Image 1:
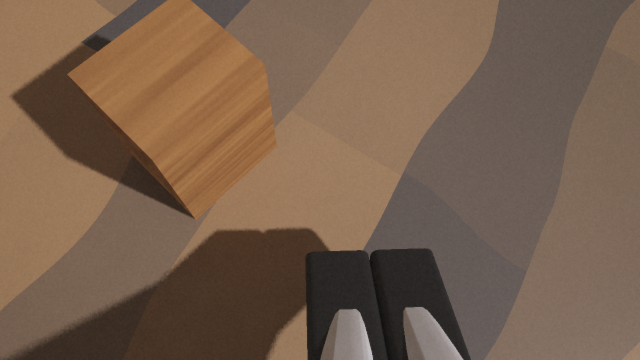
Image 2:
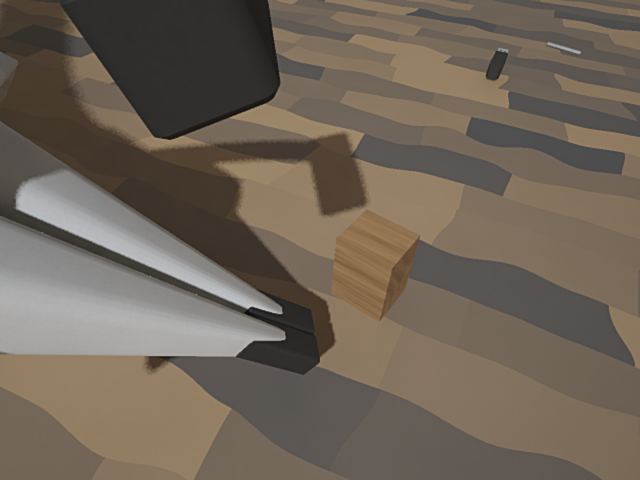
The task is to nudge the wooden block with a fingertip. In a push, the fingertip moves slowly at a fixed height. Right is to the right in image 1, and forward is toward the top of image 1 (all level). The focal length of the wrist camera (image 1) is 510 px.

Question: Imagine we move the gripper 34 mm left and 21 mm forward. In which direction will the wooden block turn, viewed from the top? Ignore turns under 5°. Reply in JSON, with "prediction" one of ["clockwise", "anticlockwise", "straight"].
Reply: {"prediction": "clockwise"}

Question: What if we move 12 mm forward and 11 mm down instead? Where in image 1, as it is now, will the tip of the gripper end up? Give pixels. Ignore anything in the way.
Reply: (359, 220)

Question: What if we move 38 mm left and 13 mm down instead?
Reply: (160, 283)
